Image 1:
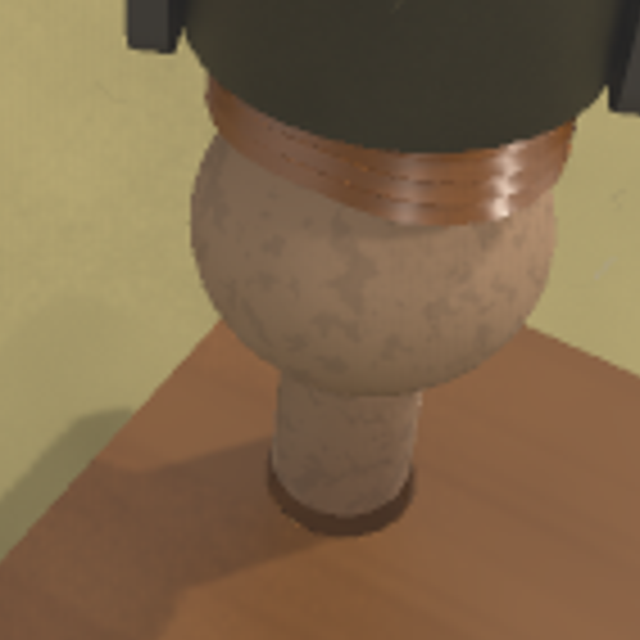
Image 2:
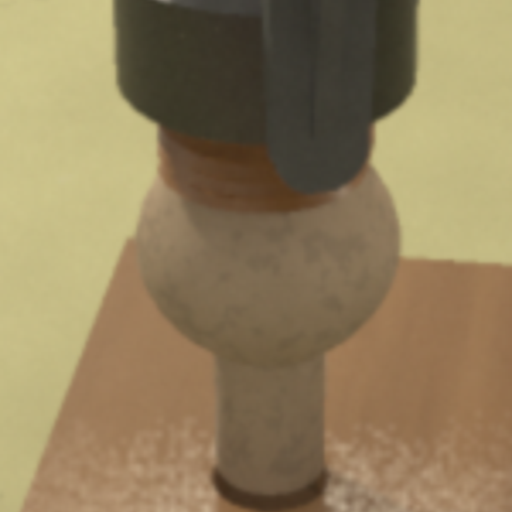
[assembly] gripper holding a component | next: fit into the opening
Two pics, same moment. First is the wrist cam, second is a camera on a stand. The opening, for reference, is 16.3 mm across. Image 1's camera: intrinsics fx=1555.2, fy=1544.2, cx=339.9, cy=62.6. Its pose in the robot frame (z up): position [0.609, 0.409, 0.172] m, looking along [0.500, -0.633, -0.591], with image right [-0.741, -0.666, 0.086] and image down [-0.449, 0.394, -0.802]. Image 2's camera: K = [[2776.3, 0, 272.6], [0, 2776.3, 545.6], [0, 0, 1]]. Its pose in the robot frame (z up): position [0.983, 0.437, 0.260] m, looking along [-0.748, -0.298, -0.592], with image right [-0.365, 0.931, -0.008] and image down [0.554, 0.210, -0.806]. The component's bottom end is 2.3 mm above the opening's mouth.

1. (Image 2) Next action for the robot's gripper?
It's lined up and straight, so guide it straight in.
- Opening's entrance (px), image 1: [340, 474]
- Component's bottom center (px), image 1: [340, 461]
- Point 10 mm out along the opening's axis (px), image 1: [348, 416]
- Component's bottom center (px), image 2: [270, 464]
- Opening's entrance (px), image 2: [270, 476]
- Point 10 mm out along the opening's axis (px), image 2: [269, 419]
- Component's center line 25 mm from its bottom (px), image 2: [269, 316]
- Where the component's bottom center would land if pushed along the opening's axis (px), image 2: [270, 477]
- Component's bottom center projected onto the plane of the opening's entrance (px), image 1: [338, 474]

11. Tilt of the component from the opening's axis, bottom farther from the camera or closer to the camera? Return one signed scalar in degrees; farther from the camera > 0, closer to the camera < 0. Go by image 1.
0

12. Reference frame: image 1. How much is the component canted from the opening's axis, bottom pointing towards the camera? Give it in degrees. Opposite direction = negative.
0
